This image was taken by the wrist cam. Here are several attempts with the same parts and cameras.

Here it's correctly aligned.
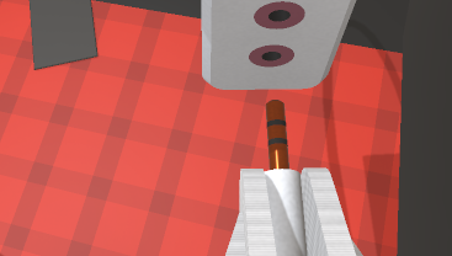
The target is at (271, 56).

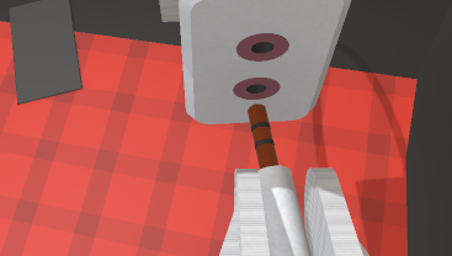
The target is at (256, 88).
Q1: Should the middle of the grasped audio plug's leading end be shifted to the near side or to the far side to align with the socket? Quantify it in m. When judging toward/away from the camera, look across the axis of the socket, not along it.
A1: 0.0033 m to the near side
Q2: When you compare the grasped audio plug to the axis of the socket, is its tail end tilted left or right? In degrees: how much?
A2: 6° right
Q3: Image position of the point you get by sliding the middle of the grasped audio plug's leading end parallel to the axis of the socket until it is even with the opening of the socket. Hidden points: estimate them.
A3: (255, 97)

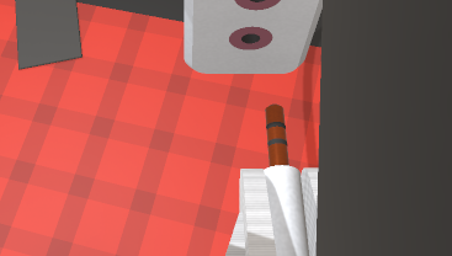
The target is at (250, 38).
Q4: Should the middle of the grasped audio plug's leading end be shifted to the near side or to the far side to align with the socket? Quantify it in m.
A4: 0.0006 m to the near side
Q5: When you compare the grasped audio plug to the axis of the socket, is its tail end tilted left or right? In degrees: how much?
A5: 1° right
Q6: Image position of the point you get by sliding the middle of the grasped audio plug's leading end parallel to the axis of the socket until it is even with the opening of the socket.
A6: (269, 38)

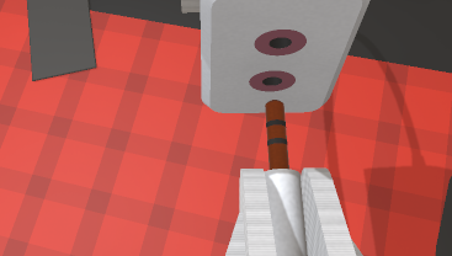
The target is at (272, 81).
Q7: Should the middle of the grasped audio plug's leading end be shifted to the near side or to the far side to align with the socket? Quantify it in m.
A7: 0.0001 m to the far side
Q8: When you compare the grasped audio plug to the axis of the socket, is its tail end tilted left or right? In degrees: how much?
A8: 0°
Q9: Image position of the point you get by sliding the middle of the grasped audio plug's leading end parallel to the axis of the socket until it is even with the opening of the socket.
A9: (272, 81)

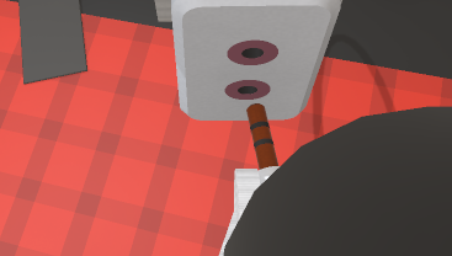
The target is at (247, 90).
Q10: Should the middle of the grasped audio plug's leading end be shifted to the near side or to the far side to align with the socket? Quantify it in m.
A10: 0.0001 m to the far side
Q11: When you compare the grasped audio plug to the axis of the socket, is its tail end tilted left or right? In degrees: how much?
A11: 8° right
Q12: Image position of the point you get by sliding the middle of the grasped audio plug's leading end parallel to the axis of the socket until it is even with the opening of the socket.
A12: (254, 89)

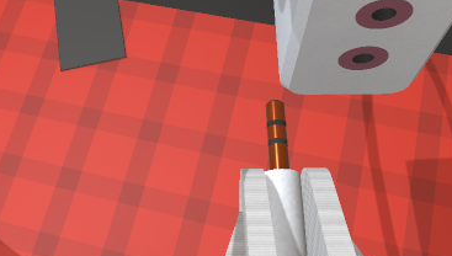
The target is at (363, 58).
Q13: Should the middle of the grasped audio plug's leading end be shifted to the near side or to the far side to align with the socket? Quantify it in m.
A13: 0.0047 m to the near side
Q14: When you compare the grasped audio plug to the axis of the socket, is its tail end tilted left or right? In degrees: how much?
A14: 0°
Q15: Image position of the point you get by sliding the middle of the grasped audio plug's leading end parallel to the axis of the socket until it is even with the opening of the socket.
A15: (273, 79)

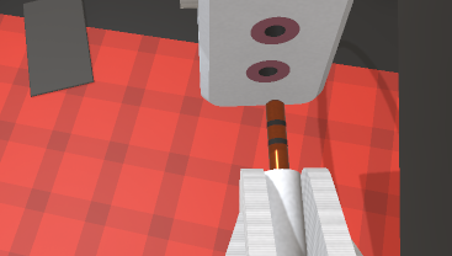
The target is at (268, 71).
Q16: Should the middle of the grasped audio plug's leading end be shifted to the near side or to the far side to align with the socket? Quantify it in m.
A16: 0.0037 m to the far side
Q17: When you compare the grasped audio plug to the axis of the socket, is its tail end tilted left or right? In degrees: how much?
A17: 2° left
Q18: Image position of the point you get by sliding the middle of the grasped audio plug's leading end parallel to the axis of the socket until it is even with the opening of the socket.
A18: (270, 61)

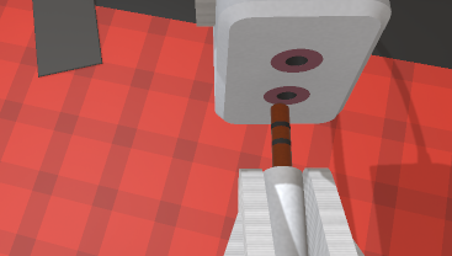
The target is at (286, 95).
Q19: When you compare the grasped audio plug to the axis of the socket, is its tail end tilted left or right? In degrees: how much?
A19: 1° left
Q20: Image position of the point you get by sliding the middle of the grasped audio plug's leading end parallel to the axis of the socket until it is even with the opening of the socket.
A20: (278, 95)
